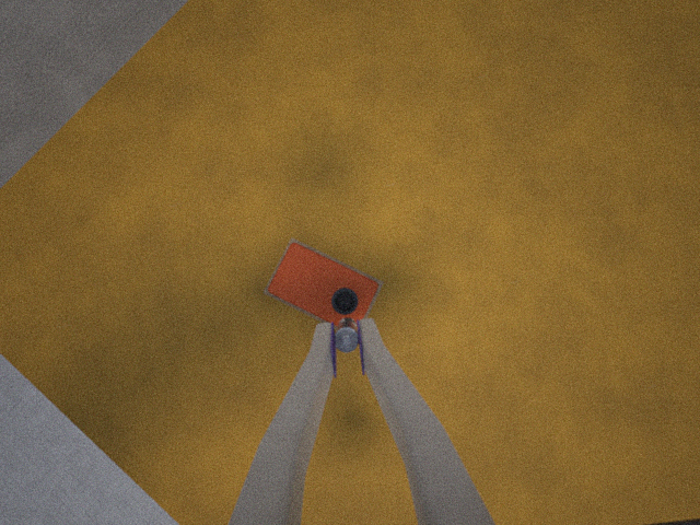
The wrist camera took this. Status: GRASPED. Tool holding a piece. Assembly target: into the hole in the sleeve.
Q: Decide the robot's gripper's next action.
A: Tilt the piece's tail end 2.1 degrees toward the top of the picture, pivoting on its tip. Move the piece 2.3 mm left and 18.8 mm toward the top of the picture. Then slide it straight in.
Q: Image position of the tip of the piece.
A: (347,327)
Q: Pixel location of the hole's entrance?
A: (344,301)
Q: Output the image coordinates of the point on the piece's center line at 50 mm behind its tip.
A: (346,340)
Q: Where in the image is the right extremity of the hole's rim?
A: (354,301)
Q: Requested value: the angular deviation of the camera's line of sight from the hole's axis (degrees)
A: 1.5 degrees
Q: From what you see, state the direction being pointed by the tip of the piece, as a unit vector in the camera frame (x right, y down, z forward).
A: [0.00, 0.08, 1.00]
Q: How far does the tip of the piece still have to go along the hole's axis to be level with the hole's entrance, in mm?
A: Hard to tell from nearly end-on: probably 18 to 43 mm. A side view would help.
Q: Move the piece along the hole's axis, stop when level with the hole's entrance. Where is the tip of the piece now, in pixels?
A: (347,324)
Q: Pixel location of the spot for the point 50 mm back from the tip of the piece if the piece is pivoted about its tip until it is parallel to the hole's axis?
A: (346,336)
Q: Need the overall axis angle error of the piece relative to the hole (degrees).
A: 2.1 degrees
